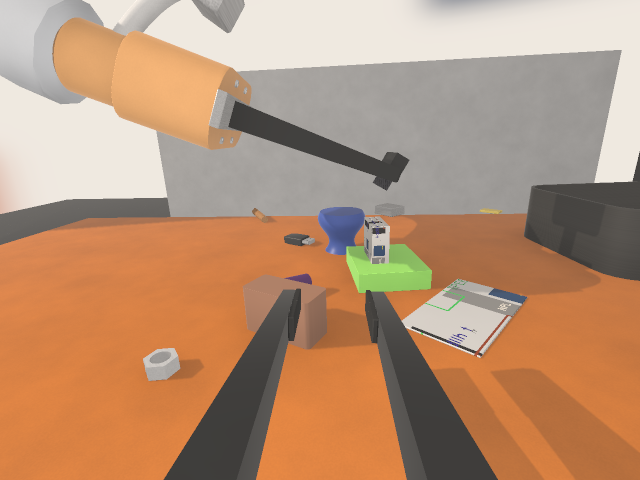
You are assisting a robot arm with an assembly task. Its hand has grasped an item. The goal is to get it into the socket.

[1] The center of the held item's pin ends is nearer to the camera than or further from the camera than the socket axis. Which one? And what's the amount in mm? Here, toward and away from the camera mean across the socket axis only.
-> Hard to tell from this view: somewhere between 17.0 mm nearer and 1.0 mm nearer. A closer look or another angle would help.

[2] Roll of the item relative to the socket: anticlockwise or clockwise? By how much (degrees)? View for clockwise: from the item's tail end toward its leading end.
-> clockwise, 1°

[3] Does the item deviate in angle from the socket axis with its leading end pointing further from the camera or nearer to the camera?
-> nearer

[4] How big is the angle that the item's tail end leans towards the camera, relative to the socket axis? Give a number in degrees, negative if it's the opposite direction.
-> -8

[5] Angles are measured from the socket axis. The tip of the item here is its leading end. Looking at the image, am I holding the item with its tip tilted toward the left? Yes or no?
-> Yes

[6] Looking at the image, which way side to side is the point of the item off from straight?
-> Left
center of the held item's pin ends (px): [379, 186]
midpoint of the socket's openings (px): [376, 221]
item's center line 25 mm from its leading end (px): [395, 158]
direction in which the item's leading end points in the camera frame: [-0.49, 0.85, 0.22]
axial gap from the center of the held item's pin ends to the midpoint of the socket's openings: 31.4 mm
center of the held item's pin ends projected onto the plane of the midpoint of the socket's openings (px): [378, 224]
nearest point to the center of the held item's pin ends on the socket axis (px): [377, 184]
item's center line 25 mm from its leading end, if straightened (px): [379, 154]
